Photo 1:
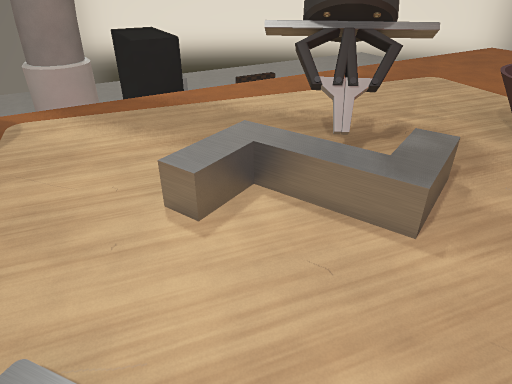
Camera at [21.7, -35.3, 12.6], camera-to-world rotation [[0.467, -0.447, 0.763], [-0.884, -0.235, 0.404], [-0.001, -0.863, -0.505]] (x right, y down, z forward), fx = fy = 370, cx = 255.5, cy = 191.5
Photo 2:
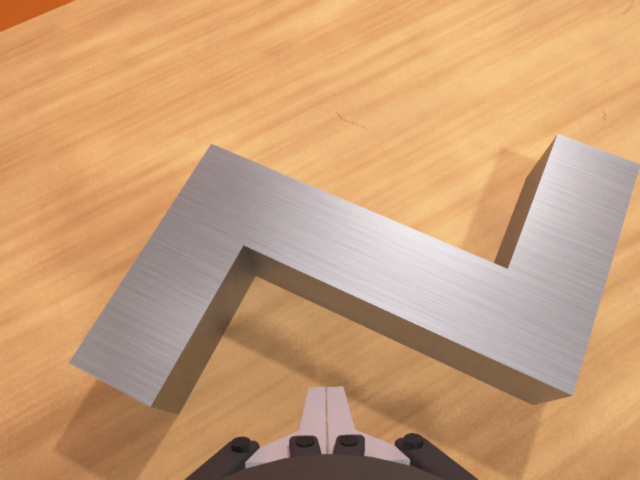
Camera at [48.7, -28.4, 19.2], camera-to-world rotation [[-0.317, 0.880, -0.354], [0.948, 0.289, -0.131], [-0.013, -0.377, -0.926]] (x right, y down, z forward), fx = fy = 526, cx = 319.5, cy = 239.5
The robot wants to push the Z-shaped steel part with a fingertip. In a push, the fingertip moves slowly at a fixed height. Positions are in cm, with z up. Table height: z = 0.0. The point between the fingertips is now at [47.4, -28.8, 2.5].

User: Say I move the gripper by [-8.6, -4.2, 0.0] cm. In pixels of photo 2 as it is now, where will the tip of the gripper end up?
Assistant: [290, 139]

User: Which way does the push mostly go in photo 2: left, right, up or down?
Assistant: up

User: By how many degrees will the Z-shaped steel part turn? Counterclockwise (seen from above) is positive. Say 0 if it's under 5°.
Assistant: -28
